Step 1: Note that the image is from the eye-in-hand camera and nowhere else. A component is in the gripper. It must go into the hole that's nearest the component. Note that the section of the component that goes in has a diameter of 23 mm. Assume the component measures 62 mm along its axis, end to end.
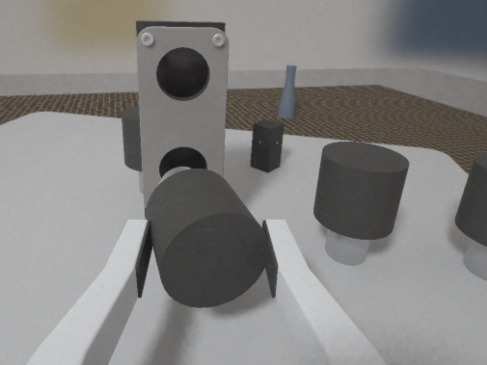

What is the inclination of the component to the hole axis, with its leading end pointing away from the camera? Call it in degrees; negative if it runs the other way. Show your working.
Leading end at [179, 185]
50 mm back along its center line: [207, 242]
If it were straight, that would be at [184, 244]
The difference has a component of 1.9 px away from the camera
At about 2.09 px/mm, that's 1.9 / 2.09 = 0.9 mm
Its tail end leans asin(0.9 / 50) = 1° that way, so its leading end points toward the camera
So: -1
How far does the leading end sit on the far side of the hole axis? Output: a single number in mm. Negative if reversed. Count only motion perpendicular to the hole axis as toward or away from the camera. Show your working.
Leading end at [179, 185], hole at [183, 169]
Gap along the axis ≈ 13.2 mm
Pushed straight in, it lands at [179, 174]
Its miss has a component of 5.1 px away from the camera
Scale that way ≈ 1.62 px/mm
Offset = 5.1 / 1.62 = 3.1 mm
So: 3.1
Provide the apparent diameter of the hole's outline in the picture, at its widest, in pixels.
47
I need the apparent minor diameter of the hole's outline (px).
43
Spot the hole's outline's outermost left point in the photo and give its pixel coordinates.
[159, 171]
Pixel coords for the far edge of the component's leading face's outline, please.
[181, 203]
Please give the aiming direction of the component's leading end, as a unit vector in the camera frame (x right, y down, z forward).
[-0.28, -0.36, 0.89]
